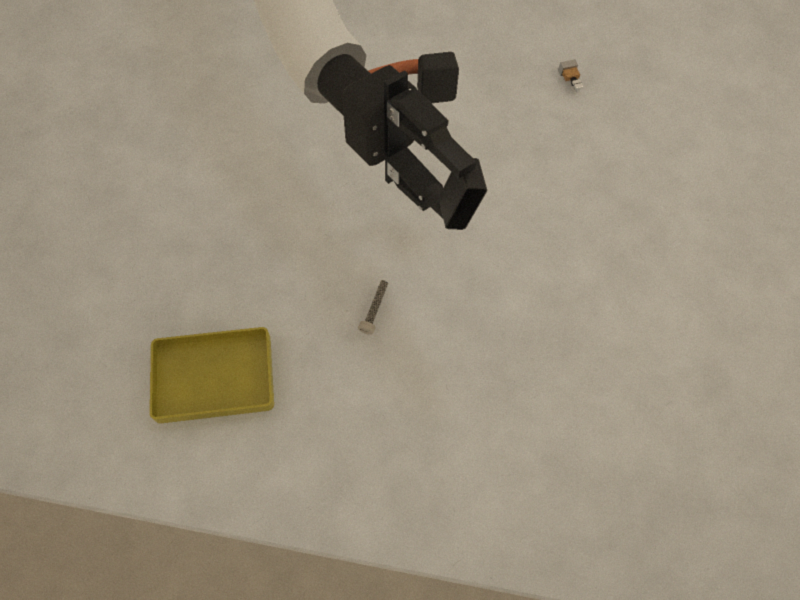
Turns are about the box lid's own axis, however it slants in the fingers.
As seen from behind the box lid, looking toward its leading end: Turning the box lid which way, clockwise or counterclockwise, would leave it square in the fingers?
Clockwise
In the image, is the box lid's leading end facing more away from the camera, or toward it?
Toward
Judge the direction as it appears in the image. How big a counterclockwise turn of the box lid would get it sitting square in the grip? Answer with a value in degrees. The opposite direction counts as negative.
16
